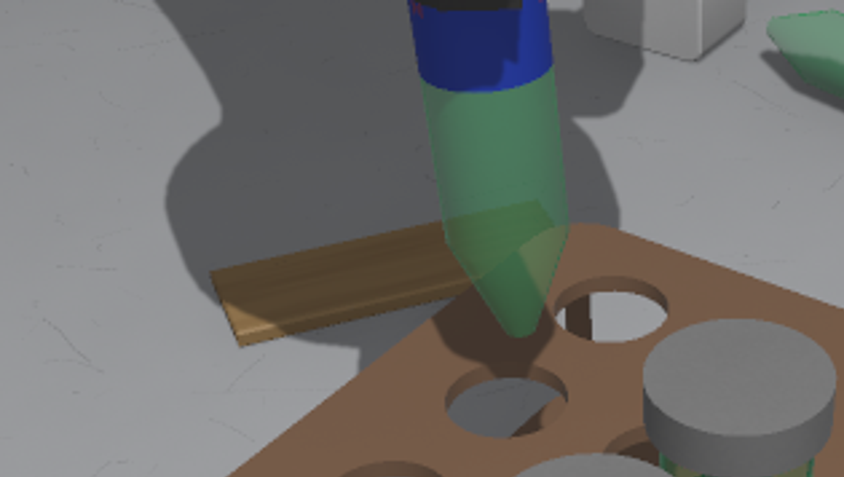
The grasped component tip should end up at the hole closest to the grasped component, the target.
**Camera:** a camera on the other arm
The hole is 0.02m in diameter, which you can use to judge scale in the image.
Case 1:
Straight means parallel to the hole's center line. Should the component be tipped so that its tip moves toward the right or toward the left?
Its tip should move toward the left.

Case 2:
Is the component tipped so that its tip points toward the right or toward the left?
Its tip points toward the right.

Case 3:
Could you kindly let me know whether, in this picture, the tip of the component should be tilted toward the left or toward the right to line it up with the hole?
The tip should be tilted toward the left.

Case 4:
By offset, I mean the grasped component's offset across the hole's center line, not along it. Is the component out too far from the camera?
Yes

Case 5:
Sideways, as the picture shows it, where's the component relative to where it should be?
Too far right

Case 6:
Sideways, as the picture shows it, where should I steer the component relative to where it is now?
Further left

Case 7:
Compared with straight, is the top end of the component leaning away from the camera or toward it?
Away

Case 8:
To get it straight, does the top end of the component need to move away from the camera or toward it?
Toward
